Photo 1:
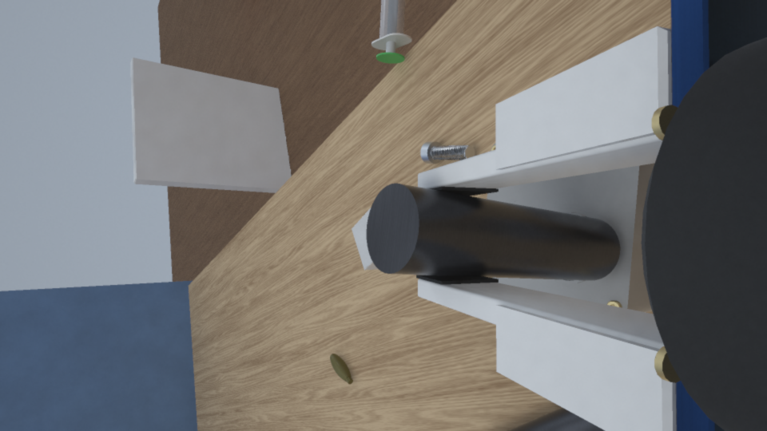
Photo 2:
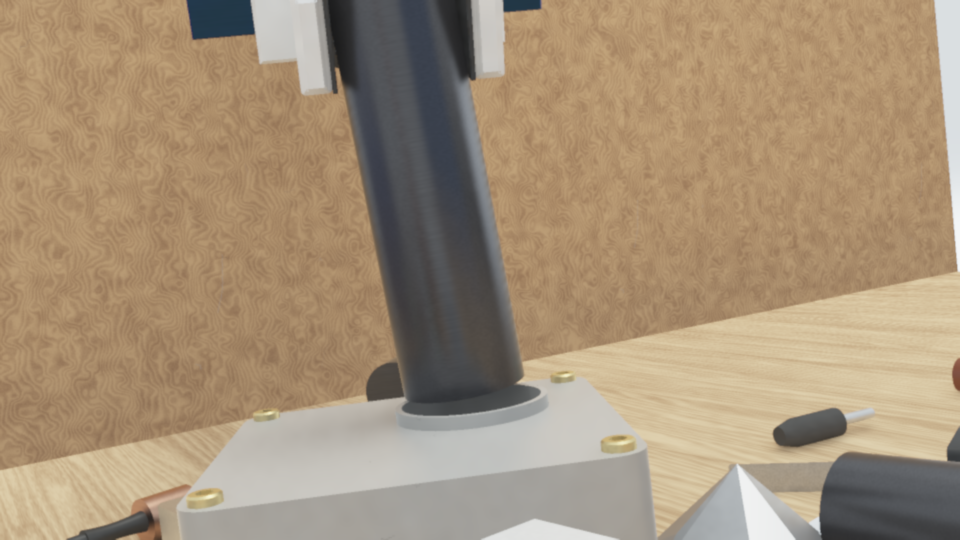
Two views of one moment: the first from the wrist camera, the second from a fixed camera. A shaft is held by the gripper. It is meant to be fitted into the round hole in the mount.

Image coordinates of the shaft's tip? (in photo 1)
(589, 249)

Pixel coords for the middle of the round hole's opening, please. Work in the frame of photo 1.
(566, 247)

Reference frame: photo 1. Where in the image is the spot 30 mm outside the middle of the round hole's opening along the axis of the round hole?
(530, 248)

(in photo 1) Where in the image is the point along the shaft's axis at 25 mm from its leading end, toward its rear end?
(557, 245)

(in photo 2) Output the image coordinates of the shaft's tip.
(464, 384)

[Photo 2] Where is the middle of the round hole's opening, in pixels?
(471, 399)

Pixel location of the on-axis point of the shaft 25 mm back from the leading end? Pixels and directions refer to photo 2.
(445, 285)

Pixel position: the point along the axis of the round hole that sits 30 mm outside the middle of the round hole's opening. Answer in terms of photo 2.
(455, 272)

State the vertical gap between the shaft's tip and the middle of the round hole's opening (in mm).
1.4

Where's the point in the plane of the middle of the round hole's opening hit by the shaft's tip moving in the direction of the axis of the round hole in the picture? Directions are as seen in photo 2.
(465, 390)

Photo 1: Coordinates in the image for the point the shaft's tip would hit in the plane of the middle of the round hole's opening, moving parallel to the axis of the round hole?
(590, 249)

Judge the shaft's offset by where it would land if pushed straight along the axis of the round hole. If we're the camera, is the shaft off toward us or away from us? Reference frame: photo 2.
away from us

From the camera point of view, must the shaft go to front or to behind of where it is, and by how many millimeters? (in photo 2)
To front, 12.4 mm

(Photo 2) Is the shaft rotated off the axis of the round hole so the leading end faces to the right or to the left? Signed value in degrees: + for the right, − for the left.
4

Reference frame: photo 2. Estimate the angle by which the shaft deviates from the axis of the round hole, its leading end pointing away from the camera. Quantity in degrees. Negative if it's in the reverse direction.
3
